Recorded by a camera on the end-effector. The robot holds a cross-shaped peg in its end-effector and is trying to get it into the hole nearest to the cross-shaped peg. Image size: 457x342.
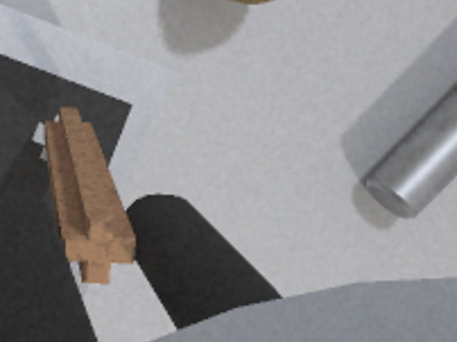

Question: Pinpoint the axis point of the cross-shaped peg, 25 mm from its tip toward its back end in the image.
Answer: (73, 152)
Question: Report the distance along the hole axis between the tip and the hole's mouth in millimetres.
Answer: Can't tell exactly from nearly end-on: about 0 to 22 mm. A side view would help.
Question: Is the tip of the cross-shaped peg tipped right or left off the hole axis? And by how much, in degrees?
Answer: 7 deg right
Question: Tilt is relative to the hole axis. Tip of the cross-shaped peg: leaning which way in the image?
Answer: Right
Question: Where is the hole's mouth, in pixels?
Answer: (57, 139)
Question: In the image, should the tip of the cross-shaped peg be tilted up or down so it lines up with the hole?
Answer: down
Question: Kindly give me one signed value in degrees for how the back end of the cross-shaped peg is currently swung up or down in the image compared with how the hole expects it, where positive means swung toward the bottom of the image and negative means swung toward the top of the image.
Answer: +11°
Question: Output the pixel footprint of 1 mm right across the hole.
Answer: 3.8
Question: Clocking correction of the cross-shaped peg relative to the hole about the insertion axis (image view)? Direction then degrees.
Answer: CW 20 deg
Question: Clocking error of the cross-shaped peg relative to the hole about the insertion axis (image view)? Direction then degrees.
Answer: CCW 20 deg
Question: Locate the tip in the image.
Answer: (67, 129)
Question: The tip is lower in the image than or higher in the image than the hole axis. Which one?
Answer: higher
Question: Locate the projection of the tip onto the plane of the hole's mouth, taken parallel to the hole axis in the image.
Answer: (62, 128)
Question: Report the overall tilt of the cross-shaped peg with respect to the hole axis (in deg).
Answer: 13
